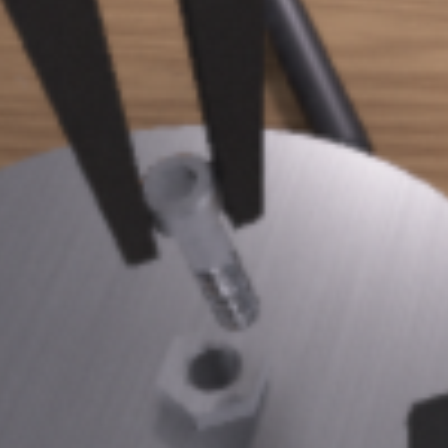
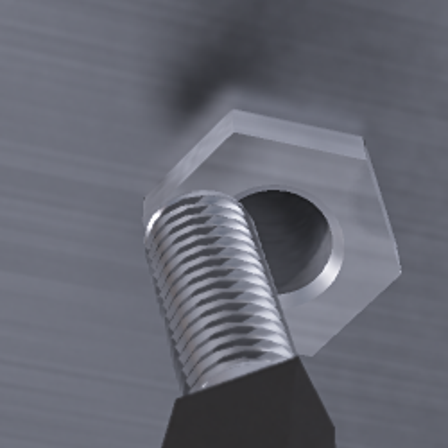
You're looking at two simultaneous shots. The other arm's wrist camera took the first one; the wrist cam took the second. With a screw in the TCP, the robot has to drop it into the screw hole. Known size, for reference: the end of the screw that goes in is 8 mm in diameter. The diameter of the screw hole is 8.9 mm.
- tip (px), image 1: x=238, y=311
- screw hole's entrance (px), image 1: x=212, y=367
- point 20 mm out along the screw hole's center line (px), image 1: x=196, y=292
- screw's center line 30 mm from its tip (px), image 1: x=192, y=218
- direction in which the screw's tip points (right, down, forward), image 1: [0.19, 0.65, 0.73]
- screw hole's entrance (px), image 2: x=274, y=248
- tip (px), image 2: x=198, y=235
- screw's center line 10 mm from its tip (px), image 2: x=222, y=318
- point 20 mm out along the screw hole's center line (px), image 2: x=282, y=388
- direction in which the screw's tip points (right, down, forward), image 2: [-0.26, -0.63, 0.73]
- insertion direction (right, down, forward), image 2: [-0.11, -0.55, 0.83]
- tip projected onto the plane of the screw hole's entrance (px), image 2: x=198, y=186
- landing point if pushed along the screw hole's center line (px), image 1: x=244, y=340

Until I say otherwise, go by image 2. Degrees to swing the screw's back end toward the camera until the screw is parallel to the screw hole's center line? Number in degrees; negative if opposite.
7

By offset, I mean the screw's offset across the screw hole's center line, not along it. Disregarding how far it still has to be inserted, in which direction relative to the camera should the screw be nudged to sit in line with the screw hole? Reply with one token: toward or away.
away

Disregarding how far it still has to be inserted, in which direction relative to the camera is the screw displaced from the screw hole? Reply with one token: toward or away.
toward

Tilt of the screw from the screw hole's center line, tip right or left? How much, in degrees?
left, 9 degrees

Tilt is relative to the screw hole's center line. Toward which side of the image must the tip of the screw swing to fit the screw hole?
Right

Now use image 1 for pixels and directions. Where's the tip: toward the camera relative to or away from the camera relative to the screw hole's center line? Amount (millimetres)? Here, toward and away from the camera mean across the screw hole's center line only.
away, 4.1 mm

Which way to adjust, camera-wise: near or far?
Near.
